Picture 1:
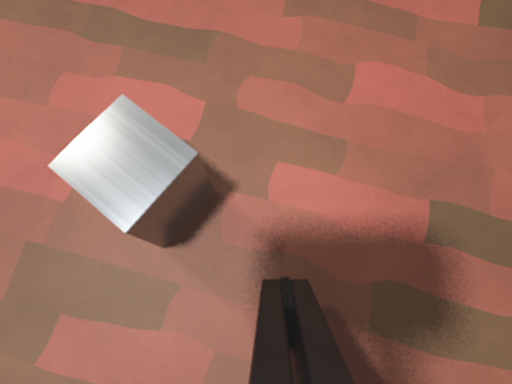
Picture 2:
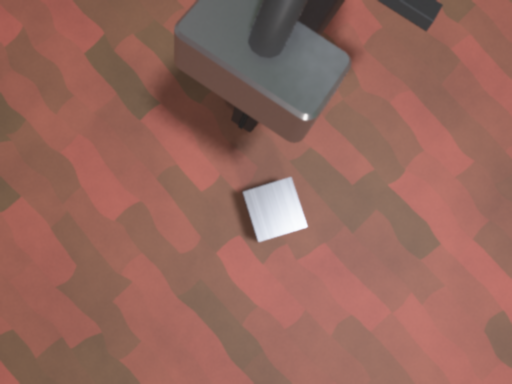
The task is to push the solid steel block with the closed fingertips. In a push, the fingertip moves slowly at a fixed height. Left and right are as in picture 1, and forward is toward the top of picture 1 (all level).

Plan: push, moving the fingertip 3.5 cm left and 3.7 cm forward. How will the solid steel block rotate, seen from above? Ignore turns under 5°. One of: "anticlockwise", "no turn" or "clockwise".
anticlockwise
